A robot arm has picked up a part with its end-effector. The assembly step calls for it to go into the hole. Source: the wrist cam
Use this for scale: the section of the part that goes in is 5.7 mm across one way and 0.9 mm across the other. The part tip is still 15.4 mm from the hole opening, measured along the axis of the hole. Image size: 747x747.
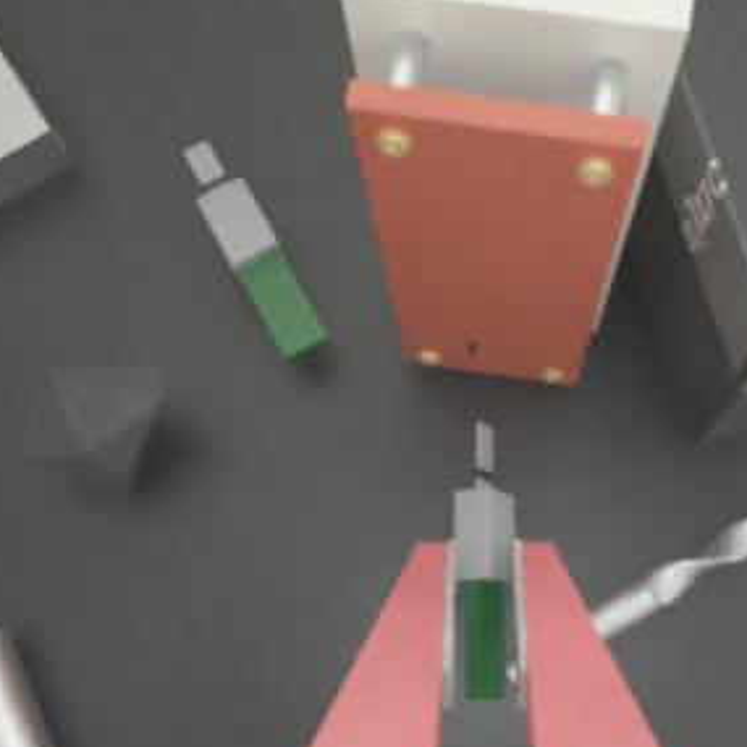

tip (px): (484, 426)
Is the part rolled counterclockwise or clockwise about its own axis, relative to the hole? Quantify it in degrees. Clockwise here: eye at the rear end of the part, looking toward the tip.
Hard to tell from this view: somewhere between 17 degrees counterclockwise and 60 degrees counterclockwise. A closer look or another angle would help.
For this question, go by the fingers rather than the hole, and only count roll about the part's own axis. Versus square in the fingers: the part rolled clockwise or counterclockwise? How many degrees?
Can't tell exactly from this view: probably between 15 degrees counterclockwise and 58 degrees counterclockwise. A closer look or another angle would help.
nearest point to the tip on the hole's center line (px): (460, 420)
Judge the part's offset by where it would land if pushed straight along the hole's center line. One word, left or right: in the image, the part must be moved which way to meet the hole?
left
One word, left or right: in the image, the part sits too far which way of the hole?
right
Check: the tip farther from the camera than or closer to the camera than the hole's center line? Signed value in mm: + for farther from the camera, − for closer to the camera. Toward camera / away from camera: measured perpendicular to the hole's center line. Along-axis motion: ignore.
0.8
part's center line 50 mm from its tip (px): (484, 679)
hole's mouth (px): (472, 348)
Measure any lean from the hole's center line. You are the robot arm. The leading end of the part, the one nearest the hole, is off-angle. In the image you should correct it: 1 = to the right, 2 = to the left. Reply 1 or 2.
1
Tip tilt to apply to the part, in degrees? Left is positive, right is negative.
-9°
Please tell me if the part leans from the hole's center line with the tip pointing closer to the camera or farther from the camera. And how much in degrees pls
farther, 1 degree
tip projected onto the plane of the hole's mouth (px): (496, 354)
